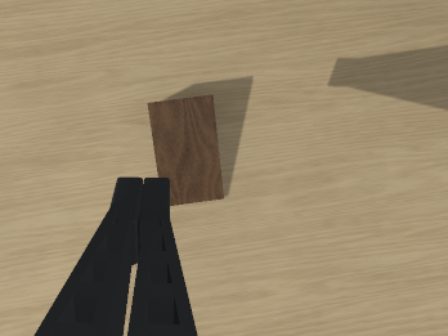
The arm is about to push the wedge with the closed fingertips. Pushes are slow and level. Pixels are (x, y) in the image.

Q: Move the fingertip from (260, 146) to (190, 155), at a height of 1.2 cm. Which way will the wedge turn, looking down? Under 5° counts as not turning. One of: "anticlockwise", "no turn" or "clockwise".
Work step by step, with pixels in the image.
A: In the image, it goes mostly left.
The center of mass is at (184, 137).
The push's line passes below the center of mass.
Pushing left, below the center of mass, turns it clockwise.
Answer: clockwise
